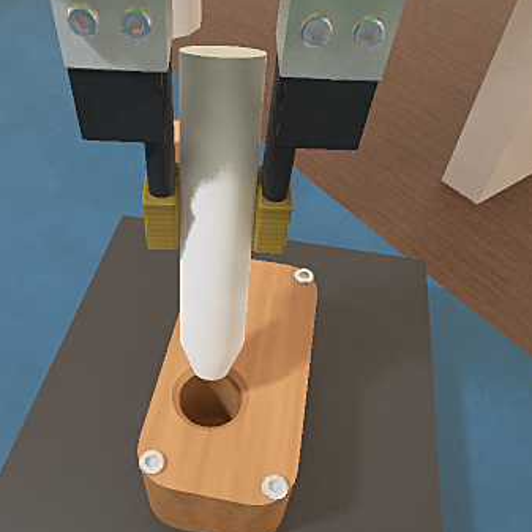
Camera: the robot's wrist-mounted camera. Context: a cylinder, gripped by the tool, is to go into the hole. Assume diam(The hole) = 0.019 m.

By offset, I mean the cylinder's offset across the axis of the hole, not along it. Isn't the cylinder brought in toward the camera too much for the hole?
No
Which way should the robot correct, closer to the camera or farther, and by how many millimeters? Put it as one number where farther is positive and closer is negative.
-2.9 mm
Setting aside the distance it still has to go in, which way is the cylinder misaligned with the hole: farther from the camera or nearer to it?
Farther
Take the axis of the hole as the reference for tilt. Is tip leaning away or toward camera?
toward
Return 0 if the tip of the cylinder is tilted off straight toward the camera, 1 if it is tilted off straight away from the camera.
0
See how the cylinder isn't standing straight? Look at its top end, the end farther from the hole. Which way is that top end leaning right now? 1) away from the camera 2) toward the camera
1
